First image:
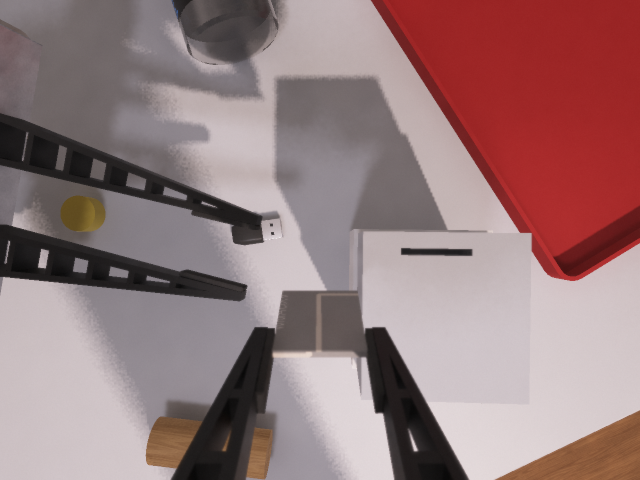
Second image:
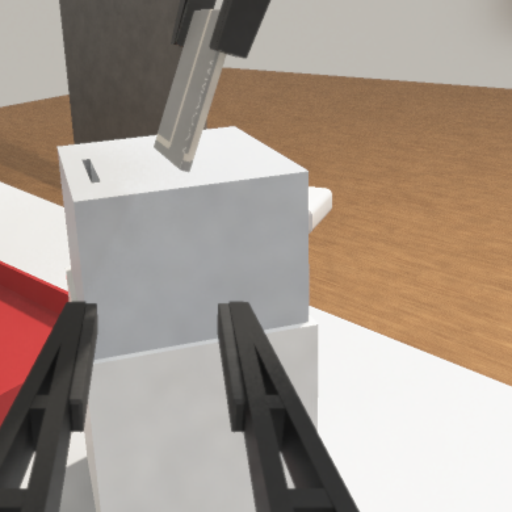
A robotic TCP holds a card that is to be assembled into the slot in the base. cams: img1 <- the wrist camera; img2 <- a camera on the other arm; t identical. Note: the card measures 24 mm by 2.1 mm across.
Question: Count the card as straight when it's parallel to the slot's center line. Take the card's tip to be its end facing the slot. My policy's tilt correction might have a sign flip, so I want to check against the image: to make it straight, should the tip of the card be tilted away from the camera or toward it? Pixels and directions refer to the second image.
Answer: The tip should be tilted away from the camera.
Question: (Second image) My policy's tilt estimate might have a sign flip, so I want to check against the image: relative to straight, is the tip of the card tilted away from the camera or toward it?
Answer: The tip is tilted toward the camera.
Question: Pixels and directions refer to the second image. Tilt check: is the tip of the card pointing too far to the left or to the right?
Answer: left
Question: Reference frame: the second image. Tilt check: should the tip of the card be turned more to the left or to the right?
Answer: right
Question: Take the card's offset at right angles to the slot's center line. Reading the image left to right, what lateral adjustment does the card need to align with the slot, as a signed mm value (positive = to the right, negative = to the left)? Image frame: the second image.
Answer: -18.9 mm
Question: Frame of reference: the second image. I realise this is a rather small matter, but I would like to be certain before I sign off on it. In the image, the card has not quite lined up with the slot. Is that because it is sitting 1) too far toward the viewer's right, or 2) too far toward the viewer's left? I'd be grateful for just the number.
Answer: 1
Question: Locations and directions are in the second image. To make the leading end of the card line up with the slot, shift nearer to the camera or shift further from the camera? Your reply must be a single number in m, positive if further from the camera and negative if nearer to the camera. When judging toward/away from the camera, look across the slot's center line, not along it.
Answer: 0.0371
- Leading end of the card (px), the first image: (320, 293)
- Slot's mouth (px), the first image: (436, 252)
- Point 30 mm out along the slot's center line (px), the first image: (461, 255)
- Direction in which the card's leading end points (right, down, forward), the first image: [0.00, -0.37, 0.93]
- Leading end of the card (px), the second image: (169, 159)
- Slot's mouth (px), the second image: (90, 170)
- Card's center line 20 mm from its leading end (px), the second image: (197, 67)
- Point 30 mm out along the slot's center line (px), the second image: (79, 58)
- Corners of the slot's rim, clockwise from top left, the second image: (81, 159), (89, 158), (100, 181), (91, 183)
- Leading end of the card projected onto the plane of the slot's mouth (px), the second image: (173, 209)
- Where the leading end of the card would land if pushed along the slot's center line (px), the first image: (321, 289)
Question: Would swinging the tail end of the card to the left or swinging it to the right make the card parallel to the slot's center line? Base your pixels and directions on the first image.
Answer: Left
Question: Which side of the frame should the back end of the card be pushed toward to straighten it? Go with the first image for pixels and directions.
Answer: Left
